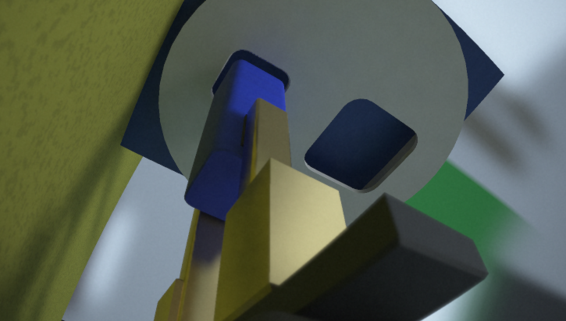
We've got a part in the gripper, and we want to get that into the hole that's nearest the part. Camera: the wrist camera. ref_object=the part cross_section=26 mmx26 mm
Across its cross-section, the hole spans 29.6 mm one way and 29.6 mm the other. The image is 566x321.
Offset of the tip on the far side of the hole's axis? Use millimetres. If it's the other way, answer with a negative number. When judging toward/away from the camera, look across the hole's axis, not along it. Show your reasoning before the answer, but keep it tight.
Tip at (248, 92), hole at (249, 87)
Gap along the axis ≈ 1.7 mm
Pushed straight in, it lands at (248, 90)
Its miss has a component of 3.3 px to the far side
Scale that way ≈ 1.95 px/mm
Offset = 3.3 / 1.95 = 1.7 mm
Final answer: 1.7

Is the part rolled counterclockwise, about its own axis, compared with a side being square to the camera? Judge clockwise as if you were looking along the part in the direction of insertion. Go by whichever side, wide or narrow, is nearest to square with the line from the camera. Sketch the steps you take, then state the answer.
Across its tip, its midline runs from (224, 79) to (271, 104)
Square to the camera, that would run from (221, 88) to (275, 95)
So it's rolled about 23° clockwise
Final answer: no

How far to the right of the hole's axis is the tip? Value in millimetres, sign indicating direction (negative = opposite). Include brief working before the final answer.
Tip at (248, 92), hole at (249, 87)
Gap along the axis ≈ 1.7 mm
Pushed straight in, it lands at (248, 90)
Its miss has a component of 0.5 px left
Scale that way ≈ 2.17 px/mm
Offset = 0.5 / 2.17 = 0.2 mm
Final answer: -0.2
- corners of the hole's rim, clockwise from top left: (237, 45), (294, 77), (260, 125), (206, 97)
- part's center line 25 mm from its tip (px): (244, 120)
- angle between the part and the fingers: 0 degrees
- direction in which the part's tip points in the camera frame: [0.00, -0.58, 0.81]
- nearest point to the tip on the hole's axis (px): (249, 89)
